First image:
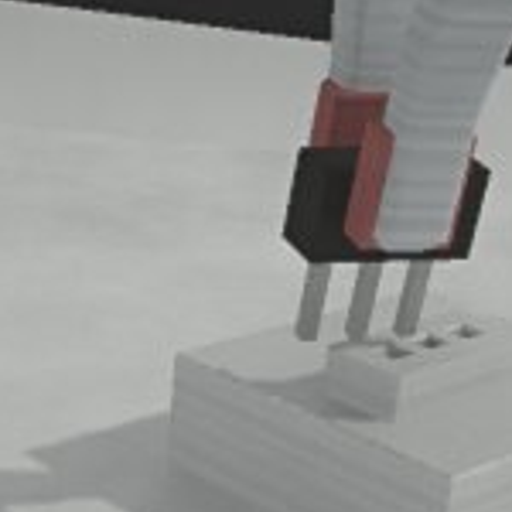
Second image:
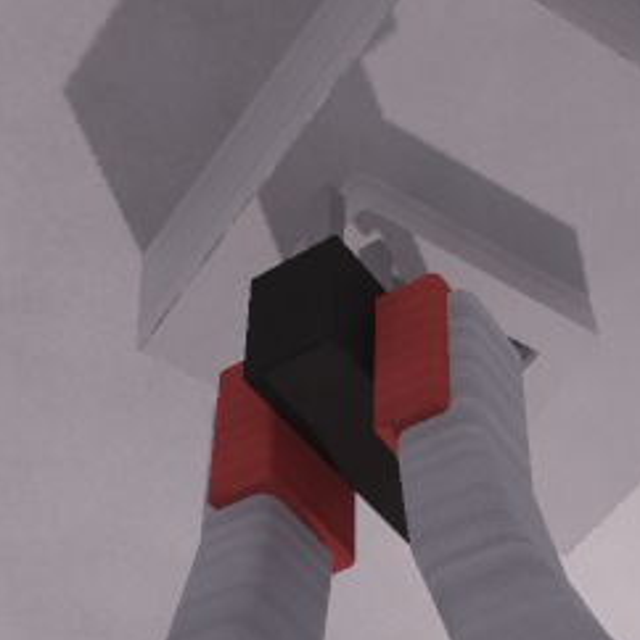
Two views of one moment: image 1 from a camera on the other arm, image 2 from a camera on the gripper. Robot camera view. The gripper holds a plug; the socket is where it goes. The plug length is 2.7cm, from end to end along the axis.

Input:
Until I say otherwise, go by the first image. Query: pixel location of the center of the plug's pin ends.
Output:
(354, 335)

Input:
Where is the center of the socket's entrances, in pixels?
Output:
(429, 341)

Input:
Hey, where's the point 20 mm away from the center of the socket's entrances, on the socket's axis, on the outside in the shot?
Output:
(450, 208)

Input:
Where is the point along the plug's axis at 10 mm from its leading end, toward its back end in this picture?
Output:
(369, 271)

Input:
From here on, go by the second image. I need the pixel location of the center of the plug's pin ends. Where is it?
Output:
(375, 252)

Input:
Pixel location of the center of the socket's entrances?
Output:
(446, 324)

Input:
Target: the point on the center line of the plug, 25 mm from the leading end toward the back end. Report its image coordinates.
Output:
(375, 435)

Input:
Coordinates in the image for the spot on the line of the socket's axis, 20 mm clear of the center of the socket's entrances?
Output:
(469, 452)

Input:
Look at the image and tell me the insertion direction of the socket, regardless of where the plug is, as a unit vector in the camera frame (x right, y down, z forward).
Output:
[-0.07, -0.62, 0.78]

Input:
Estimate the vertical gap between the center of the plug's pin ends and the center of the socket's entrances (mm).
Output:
1.9 mm

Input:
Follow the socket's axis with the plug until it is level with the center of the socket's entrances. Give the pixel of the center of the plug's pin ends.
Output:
(374, 241)

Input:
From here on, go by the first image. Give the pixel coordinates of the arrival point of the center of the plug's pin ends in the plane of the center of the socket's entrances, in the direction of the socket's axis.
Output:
(353, 347)

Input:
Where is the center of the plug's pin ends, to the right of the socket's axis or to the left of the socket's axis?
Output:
Left

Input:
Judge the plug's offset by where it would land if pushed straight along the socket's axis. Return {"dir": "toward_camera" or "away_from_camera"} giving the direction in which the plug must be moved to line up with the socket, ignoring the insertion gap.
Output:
{"dir": "away_from_camera"}

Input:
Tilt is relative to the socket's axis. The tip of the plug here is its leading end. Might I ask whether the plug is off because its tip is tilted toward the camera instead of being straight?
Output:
No

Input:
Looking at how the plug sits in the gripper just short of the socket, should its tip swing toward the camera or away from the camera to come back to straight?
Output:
Its tip should swing 5° toward the camera.

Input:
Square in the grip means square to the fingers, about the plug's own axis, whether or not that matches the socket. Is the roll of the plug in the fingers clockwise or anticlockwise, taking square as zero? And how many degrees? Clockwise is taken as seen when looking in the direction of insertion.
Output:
Anticlockwise, 3°

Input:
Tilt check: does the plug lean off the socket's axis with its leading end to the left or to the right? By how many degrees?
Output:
Left, 5°

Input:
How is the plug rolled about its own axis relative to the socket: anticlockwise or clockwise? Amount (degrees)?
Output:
Clockwise, 21°

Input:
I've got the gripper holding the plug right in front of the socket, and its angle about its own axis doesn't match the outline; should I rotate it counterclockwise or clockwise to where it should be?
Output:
Rotate it 21° counterclockwise.

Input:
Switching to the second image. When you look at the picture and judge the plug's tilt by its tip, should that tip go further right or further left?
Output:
The tip should go further left.

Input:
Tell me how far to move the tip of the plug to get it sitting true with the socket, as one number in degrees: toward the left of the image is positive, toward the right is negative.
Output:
5°
